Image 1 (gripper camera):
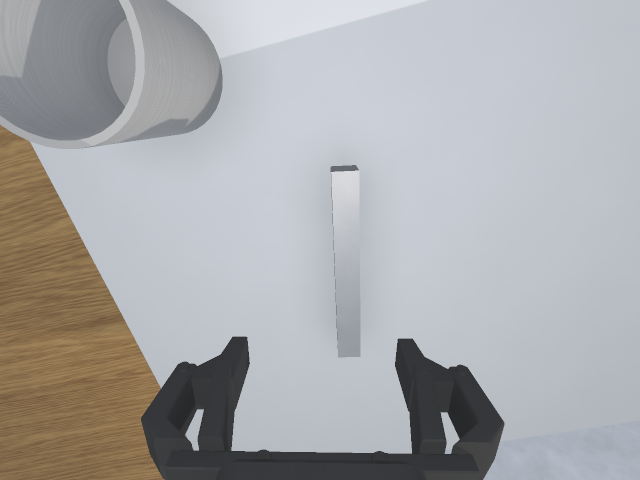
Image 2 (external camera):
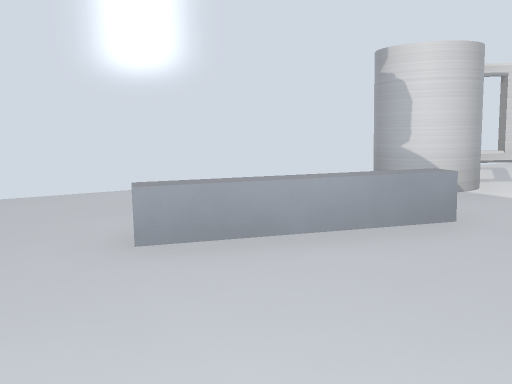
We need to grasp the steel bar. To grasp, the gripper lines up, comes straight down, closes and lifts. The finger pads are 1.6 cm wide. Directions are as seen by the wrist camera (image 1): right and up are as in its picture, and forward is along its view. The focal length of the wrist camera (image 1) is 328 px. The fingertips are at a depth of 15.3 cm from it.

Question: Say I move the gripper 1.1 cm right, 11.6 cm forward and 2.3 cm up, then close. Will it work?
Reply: Yes

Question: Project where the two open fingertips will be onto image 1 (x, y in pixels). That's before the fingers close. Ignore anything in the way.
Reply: (293, 275) and (377, 276)
